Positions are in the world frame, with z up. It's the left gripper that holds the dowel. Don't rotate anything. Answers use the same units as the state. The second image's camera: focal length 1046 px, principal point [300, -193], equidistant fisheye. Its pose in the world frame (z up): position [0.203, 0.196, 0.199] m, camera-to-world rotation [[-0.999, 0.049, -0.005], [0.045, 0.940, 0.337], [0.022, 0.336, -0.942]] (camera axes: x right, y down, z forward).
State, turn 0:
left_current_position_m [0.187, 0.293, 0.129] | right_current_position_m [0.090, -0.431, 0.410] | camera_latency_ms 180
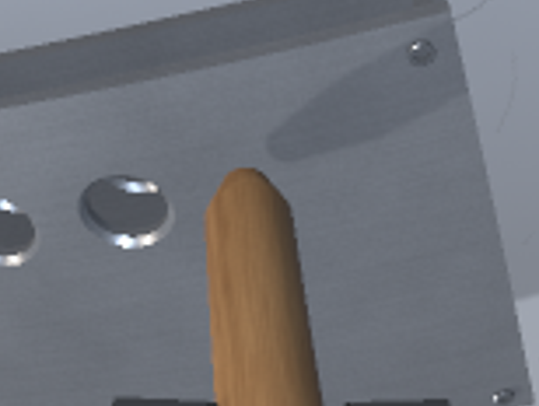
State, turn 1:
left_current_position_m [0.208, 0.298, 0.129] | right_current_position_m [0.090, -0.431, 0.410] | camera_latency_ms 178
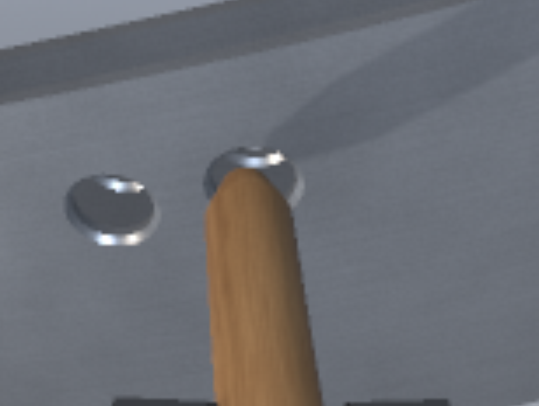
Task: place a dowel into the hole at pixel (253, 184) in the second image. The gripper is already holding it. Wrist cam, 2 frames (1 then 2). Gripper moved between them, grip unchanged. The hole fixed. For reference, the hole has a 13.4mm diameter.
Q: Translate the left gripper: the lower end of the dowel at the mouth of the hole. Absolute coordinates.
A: [0.207, 0.302, 0.125]
